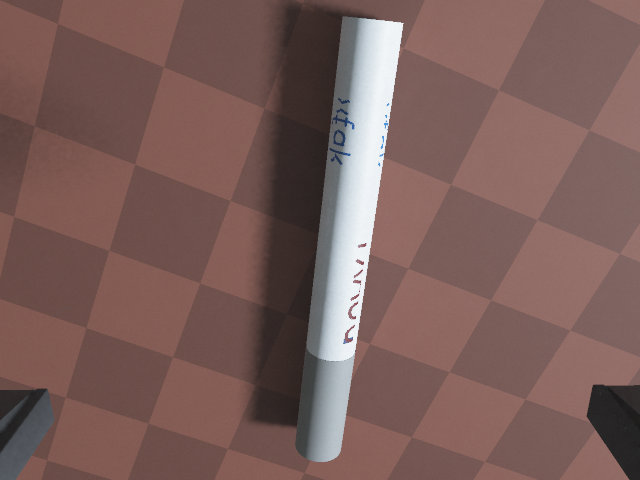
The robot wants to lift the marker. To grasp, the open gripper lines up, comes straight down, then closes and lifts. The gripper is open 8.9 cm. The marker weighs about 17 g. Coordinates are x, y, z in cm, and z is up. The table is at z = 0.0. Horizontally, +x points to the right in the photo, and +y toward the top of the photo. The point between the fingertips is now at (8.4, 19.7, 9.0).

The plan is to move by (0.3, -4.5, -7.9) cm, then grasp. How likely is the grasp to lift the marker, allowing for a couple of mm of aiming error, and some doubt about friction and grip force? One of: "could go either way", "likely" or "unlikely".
could go either way

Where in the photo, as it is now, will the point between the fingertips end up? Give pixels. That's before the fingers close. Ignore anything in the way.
(328, 363)

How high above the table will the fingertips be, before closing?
1.0 cm

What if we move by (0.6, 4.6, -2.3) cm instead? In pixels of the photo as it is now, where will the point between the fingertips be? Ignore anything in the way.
(351, 99)
